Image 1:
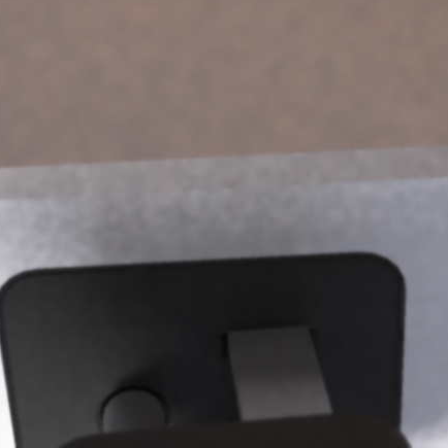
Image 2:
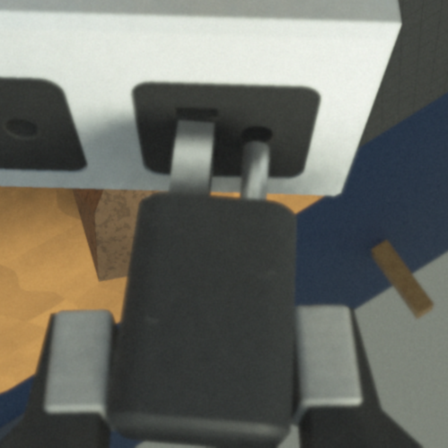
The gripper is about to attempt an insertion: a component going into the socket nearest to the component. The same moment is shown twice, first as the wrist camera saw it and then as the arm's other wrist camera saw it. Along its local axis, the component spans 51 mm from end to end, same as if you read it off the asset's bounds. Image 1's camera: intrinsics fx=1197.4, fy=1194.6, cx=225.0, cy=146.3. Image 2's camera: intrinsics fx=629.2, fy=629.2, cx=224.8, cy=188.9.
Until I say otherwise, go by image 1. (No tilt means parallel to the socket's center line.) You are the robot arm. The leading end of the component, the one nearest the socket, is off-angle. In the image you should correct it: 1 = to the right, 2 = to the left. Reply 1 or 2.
1

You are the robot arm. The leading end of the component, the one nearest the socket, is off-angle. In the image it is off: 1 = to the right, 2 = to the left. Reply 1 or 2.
2

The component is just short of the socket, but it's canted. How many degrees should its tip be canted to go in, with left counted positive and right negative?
-3°

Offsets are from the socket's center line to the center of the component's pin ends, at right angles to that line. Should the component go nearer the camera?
No

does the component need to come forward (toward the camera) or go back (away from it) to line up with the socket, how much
back, 1.5 mm

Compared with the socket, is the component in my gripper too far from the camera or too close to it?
It's too close to the camera.

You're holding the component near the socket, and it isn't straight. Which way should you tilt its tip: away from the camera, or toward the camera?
toward
